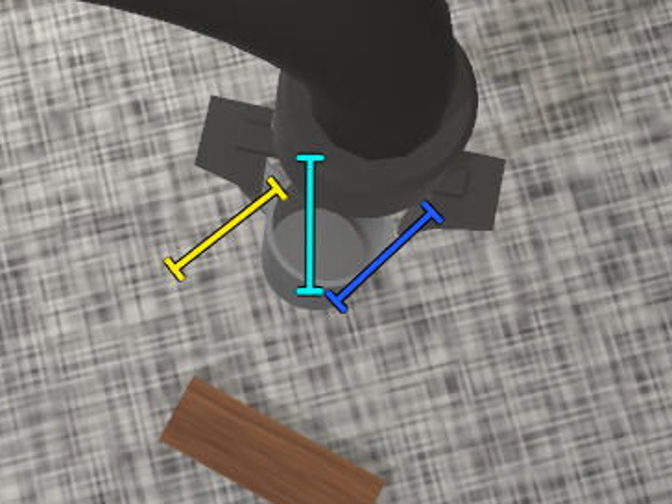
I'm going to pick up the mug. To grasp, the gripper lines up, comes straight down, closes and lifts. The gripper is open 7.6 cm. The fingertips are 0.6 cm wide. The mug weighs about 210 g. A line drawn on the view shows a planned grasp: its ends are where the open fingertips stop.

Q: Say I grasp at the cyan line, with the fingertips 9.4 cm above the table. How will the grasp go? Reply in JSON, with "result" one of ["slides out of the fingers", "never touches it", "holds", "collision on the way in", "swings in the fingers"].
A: {"result": "holds"}
